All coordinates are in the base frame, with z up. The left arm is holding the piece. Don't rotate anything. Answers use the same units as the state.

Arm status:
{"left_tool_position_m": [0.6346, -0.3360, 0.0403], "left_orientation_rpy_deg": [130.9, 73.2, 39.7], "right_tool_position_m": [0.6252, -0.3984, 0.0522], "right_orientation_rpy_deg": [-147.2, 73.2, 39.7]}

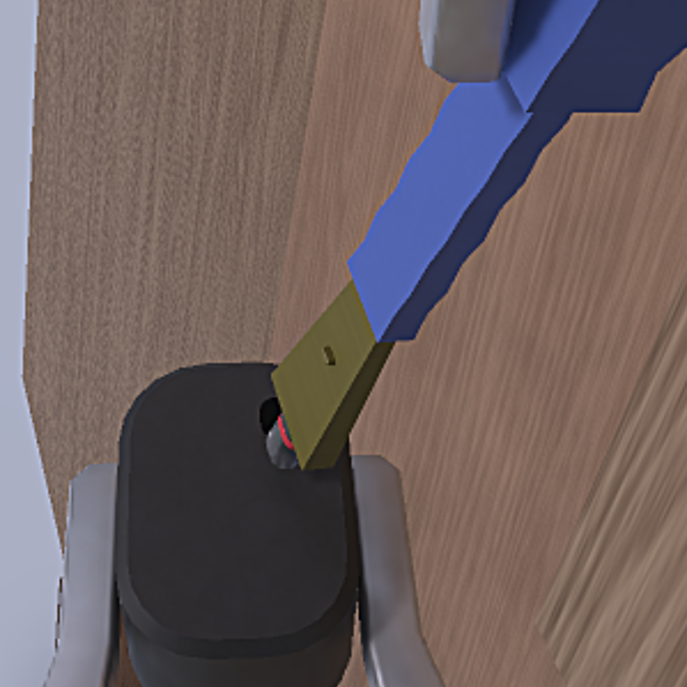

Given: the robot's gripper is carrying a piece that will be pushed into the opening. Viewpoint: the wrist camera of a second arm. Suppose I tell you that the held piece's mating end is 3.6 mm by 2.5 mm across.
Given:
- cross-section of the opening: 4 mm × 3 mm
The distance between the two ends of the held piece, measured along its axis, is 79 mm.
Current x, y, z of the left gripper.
[0.6346, -0.3360, 0.0403]
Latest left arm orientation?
[130.9, 73.2, 39.7]
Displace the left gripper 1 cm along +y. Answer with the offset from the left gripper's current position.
[0.0000, 0.0100, 0.0000]
